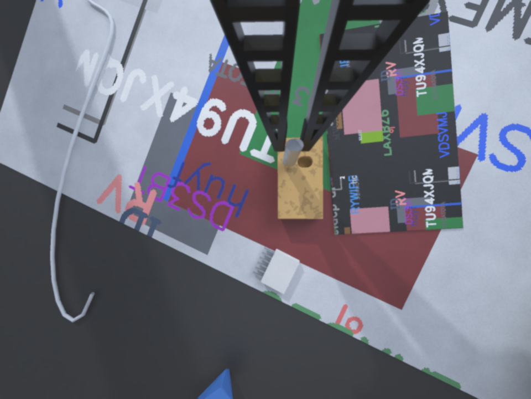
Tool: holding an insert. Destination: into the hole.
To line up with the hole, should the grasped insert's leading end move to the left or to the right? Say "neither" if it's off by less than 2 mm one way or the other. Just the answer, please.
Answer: right

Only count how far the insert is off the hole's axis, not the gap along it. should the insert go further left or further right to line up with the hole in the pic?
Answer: further right

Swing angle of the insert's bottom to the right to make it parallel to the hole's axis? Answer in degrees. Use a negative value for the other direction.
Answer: 7

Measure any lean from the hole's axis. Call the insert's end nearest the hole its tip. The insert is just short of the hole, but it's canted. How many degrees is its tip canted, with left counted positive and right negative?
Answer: +7°

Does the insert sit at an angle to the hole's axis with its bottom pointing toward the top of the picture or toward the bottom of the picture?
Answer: down

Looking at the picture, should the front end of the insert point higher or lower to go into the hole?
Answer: higher
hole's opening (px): (304, 162)
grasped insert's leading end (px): (289, 161)
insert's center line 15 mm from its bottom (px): (291, 153)
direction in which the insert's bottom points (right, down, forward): [0.02, 0.10, 1.00]
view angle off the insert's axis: 16°

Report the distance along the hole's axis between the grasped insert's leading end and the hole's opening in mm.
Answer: Unclear from nearly end-on: roughly 1 to 14 mm. A look from the side would help.
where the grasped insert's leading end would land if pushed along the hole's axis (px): (289, 162)
